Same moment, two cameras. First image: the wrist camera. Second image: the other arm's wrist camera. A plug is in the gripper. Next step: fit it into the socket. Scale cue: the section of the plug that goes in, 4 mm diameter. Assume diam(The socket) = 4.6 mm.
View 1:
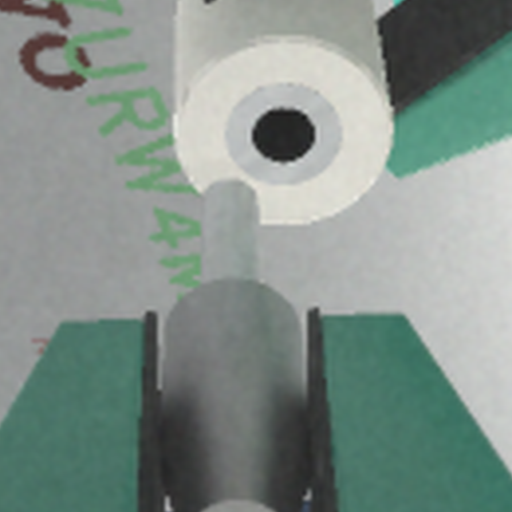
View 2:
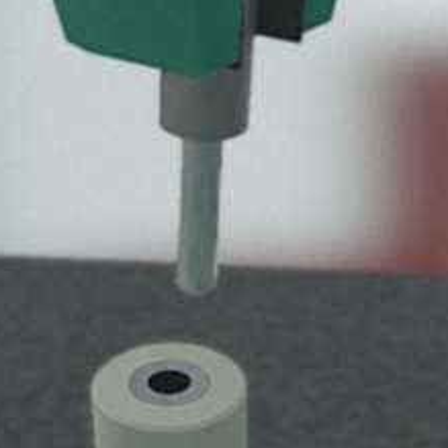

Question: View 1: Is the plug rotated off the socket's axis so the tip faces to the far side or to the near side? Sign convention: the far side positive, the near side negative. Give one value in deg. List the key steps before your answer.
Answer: Tip at [229, 200]
30 mm back along its center line: [235, 453]
If it were straight, that would be at [236, 482]
The difference has a component of 28.9 px to the near side
At about 14.35 px/mm, that's 28.9 / 14.35 = 2.0 mm
Its tail end leans asin(2.0 / 30) = 4° that way, so its tip points to the far side
Answer: 4
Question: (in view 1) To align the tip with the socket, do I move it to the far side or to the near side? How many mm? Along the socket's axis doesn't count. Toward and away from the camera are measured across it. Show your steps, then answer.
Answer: View 1: tip at [229, 200], socket at [283, 134]
View 2: tip at [195, 287], socket at [169, 382]
Let g be the gap along the axis, d the offset away from view 1's camera, and s the offset to the right in view 1
s ≈ -4.0 mm
In view 1 it looks 4.2 mm out along the axis: 0.5 g + 0.87 d + 0.02 s = 4.2
In view 2 it looks 9.5 mm out along the axis: 0.83 g + 0.35 d - 0.44 s = 9.5
Solving: g = 9.6 mm, d = -0.6 mm
Answer: far side, 0.6 mm
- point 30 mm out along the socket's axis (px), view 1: [301, 384]
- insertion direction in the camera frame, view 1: [0.00, -0.44, 0.90]
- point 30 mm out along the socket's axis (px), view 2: [161, 106]
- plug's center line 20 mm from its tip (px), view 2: [204, 103]
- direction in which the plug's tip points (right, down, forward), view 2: [-0.03, 0.87, 0.49]
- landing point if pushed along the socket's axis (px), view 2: [197, 366]
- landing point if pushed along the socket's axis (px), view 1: [227, 131]
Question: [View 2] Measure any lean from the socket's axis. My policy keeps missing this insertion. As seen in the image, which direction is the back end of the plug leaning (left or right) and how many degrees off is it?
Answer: Right, 3 degrees
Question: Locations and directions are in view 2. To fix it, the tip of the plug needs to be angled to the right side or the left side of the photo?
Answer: It needs to be angled to the right side.
